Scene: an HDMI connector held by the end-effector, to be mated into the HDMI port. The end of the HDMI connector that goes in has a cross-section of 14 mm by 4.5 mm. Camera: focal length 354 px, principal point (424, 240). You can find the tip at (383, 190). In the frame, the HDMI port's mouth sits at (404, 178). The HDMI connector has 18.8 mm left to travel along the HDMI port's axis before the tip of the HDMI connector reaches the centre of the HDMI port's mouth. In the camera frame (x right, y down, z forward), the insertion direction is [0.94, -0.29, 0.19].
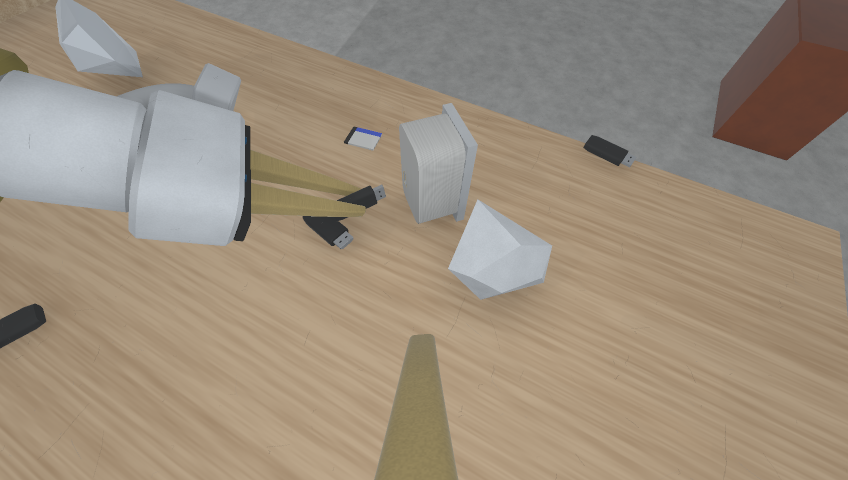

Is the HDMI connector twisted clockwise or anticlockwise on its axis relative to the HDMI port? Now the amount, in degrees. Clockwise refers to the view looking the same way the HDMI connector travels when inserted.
Unclear from this view: somewhere between 19° clockwise and 9° anticlockwise. A closer look or another angle would help.
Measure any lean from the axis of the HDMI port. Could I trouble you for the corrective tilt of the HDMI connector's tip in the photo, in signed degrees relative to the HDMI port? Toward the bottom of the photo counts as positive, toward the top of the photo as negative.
+9°
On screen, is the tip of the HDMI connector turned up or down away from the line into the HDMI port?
up
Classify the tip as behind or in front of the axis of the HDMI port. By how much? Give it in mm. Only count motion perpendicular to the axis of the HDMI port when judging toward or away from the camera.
Can't tell exactly from this view: probably between 11.0 mm in front and 8.0 mm behind. A closer look or another angle would help.
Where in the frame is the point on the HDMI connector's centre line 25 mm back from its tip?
(356, 202)
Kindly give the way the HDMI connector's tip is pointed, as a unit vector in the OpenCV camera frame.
[0.88, -0.44, 0.18]
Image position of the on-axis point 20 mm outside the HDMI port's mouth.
(381, 184)
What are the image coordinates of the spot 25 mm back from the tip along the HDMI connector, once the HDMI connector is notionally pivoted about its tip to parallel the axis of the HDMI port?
(354, 197)
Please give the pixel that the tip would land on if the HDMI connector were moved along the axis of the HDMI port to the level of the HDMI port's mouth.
(405, 184)
